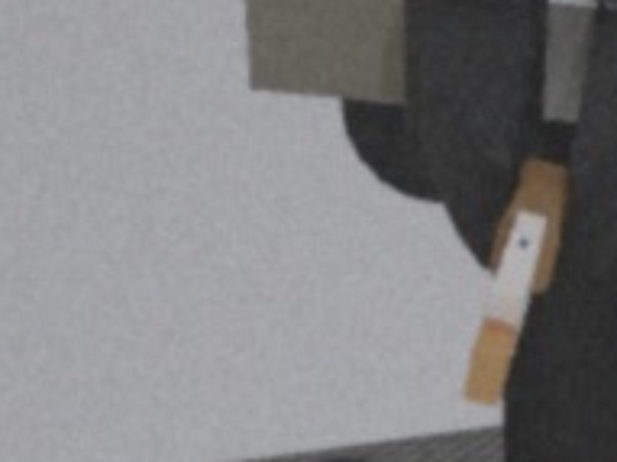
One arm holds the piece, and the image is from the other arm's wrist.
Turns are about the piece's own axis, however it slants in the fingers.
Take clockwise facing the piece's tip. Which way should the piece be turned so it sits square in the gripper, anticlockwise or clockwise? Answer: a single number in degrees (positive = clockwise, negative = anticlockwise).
-10
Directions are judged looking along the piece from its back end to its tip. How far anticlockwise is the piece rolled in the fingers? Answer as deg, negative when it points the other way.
10
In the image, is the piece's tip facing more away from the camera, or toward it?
toward
